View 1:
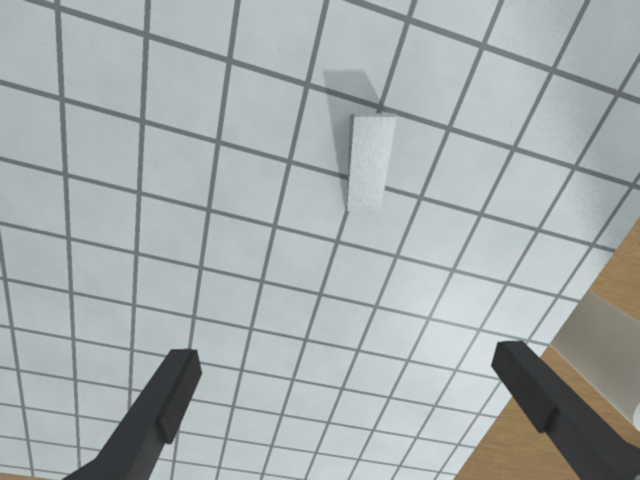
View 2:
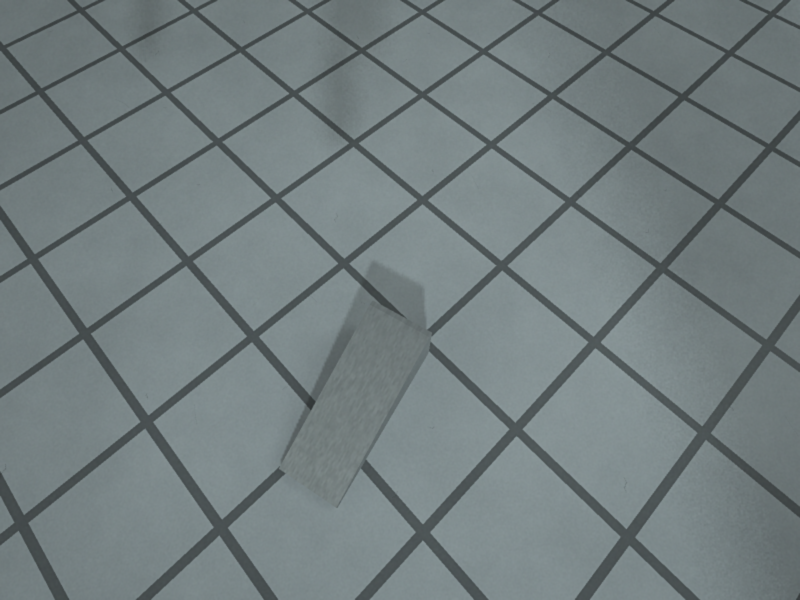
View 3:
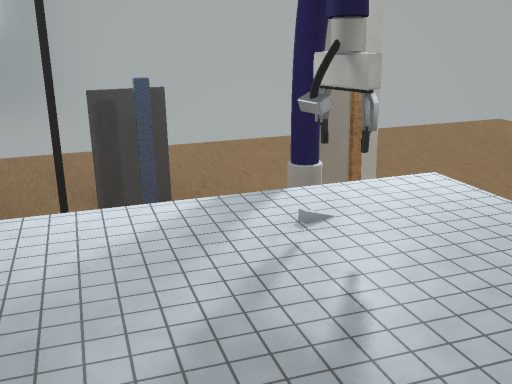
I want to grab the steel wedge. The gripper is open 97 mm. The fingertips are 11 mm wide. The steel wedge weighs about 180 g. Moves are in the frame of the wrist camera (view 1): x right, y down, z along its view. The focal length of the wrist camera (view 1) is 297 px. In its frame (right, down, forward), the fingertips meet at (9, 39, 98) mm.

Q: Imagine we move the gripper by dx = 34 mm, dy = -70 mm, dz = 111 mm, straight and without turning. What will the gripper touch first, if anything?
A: Nothing
